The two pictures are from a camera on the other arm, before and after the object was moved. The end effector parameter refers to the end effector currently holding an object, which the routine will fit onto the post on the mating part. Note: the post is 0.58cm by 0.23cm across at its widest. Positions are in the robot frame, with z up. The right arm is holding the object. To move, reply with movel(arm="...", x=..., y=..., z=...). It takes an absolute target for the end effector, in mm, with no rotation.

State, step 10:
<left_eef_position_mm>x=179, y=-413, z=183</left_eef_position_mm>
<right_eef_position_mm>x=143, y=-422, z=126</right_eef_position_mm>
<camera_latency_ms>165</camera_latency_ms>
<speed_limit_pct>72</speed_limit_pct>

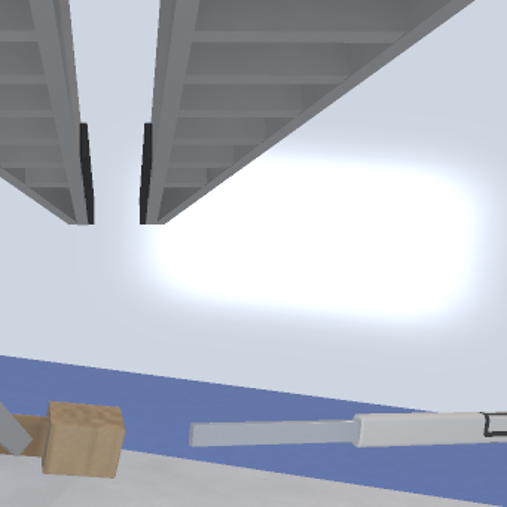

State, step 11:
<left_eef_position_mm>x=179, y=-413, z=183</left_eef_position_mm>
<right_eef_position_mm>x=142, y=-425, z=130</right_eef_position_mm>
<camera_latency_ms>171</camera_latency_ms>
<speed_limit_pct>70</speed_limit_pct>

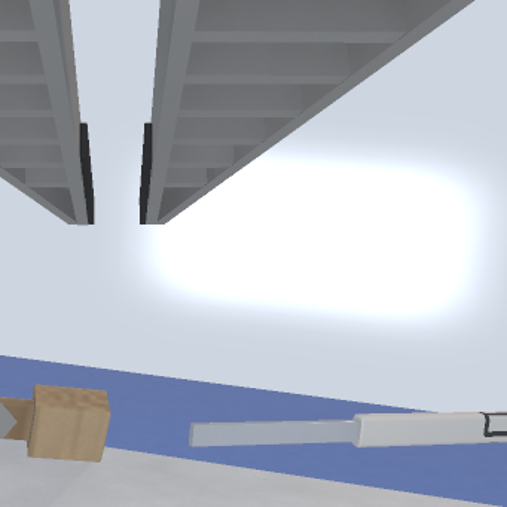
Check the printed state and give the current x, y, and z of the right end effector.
x=142, y=-425, z=130
